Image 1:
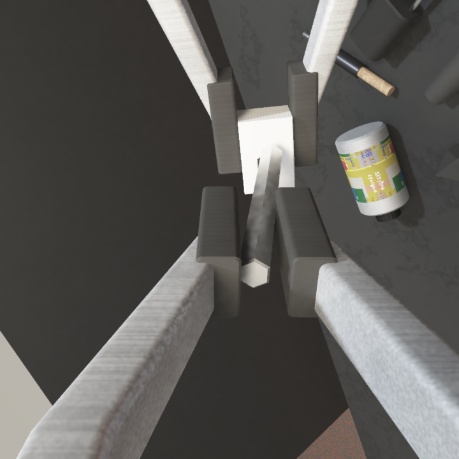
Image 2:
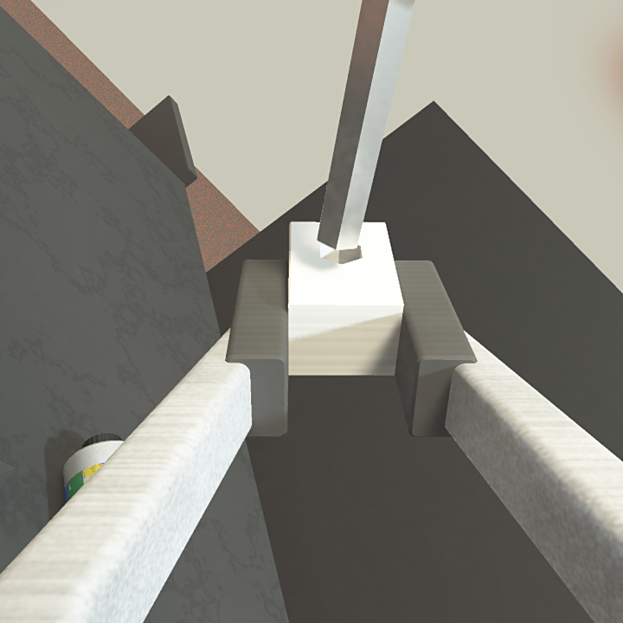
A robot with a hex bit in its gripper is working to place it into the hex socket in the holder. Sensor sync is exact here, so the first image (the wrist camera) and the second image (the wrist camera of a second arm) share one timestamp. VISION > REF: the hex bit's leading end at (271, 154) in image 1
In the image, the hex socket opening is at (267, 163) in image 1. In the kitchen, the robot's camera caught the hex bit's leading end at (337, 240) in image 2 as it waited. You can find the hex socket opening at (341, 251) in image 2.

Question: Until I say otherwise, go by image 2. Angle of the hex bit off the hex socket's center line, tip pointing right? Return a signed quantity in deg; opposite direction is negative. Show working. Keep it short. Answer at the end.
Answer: Tip at (337, 240)
30 mm back along its center line: (374, 64)
If it were straight, that would be at (346, 61)
The difference has a component of 28.4 px right
At about 6.88 px/mm, that's 28.4 / 6.88 = 4.1 mm
Its tail end leans asin(4.1 / 30) = 8° that way, so its tip points left
So: -8
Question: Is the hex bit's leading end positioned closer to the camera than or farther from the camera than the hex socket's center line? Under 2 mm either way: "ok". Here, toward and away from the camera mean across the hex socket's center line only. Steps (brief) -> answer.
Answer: Image 2: tip at (337, 240), hex socket at (341, 251)
Image 1: tip at (271, 154), hex socket at (267, 163)
Let g be the gap along the axis, d the offset away from image 2's camera, and s the offset to the right in image 2
s ≈ -0.8 mm
In image 2 it looks 1.9 mm out along the axis: 0.85 g + 0.52 d = 1.9
In image 1 it looks -2.8 mm out along the axis: 0.38 g + 0.91 d - 0.19 s = -2.8
Solving: g = 5.7 mm, d = -5.6 mm
So: closer
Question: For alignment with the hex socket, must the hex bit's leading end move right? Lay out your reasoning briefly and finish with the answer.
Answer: Tip at (337, 240), hex socket at (341, 251)
Gap along the axis ≈ 5.6 mm
Pushed straight in, it lands at (335, 267)
Its miss has a component of 4.5 px left
Scale that way ≈ 5.51 px/mm
Offset = 4.5 / 5.51 = 0.8 mm
So: yes
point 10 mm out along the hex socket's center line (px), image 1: (270, 174)
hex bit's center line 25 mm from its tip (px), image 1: (267, 184)
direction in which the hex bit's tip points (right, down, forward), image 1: [0.13, -0.50, 0.86]
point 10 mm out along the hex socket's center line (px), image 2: (343, 202)
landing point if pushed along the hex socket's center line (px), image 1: (270, 149)
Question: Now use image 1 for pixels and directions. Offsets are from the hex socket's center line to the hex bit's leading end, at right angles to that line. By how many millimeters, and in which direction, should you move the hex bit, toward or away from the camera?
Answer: 5.3 mm away from the camera
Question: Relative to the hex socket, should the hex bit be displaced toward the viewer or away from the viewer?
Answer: Away from the viewer
